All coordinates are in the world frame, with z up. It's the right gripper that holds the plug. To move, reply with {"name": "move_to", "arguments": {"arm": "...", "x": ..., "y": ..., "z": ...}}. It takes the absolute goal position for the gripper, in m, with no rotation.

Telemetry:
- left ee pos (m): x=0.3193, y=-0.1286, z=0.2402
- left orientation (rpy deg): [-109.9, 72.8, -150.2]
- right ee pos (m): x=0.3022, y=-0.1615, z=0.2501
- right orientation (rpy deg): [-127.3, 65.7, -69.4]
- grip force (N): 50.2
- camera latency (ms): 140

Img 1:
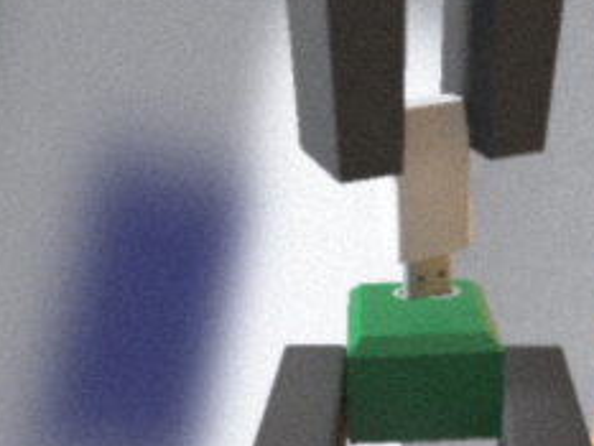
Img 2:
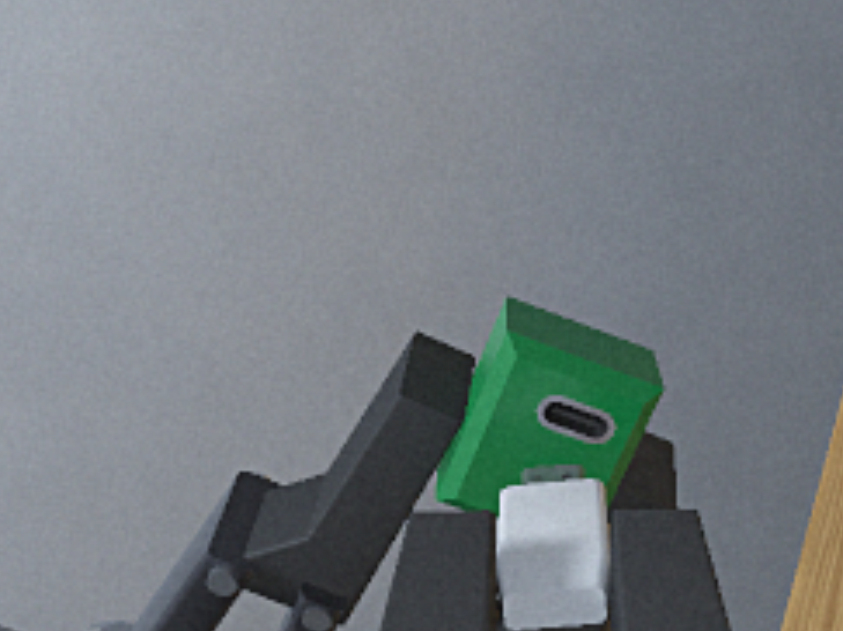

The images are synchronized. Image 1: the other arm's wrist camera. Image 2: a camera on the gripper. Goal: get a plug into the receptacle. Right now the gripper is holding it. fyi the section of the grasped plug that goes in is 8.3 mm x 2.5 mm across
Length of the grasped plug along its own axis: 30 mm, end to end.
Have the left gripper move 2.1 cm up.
{"name": "move_to", "arguments": {"arm": "left", "x": 0.3193, "y": -0.1286, "z": 0.2612}}
